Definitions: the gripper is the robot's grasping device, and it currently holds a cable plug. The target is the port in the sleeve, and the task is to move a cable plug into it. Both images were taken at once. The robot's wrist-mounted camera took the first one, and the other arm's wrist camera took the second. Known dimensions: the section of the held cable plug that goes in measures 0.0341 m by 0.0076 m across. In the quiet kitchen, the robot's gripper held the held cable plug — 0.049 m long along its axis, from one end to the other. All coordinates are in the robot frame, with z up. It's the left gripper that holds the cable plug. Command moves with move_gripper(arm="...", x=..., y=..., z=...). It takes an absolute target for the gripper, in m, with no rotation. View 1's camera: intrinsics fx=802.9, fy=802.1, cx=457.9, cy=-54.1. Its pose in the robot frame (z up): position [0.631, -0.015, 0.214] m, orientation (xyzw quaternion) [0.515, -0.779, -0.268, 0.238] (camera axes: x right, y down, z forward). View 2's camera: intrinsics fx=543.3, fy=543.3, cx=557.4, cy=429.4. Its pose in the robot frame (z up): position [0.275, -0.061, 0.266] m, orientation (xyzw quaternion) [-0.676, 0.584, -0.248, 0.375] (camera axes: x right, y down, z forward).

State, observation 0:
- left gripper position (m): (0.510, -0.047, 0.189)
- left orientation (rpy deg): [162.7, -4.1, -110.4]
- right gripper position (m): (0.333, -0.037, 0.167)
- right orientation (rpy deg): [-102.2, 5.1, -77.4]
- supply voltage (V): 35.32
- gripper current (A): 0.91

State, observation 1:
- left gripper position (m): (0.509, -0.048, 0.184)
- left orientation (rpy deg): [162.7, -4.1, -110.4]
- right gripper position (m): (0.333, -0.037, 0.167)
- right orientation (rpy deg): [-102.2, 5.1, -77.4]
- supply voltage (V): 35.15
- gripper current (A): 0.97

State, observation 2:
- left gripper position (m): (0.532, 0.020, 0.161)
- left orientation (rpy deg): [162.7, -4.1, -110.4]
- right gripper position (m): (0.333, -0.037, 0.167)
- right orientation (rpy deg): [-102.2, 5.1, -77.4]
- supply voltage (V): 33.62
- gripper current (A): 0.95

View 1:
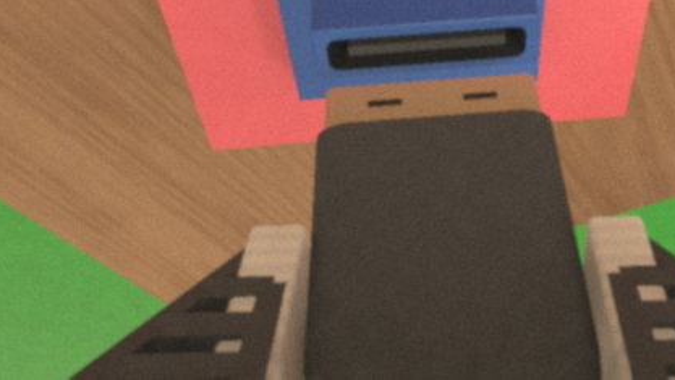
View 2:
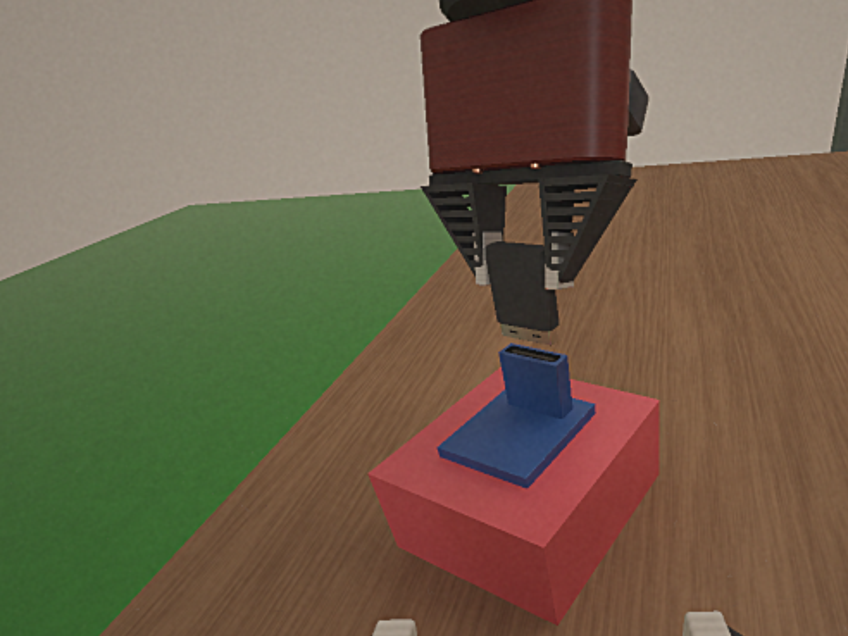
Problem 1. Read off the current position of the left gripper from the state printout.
(0.532, 0.020, 0.161)
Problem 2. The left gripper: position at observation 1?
(0.509, -0.048, 0.184)
